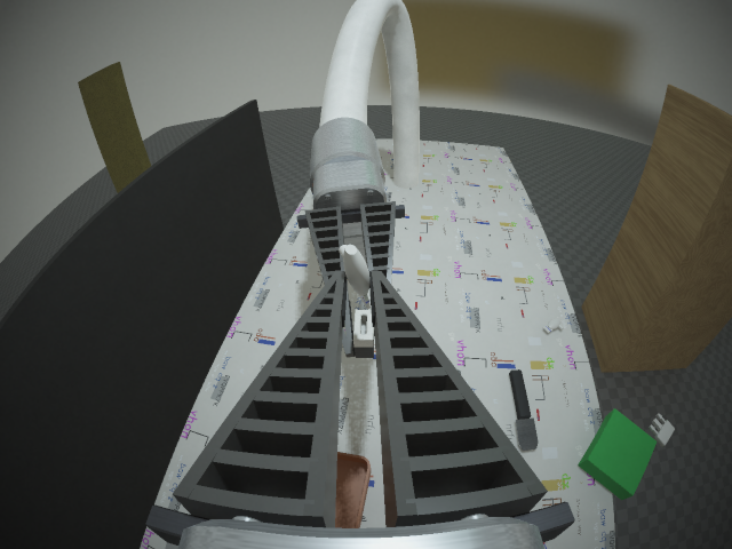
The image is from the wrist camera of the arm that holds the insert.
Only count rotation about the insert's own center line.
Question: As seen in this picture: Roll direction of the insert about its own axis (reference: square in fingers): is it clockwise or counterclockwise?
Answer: counterclockwise
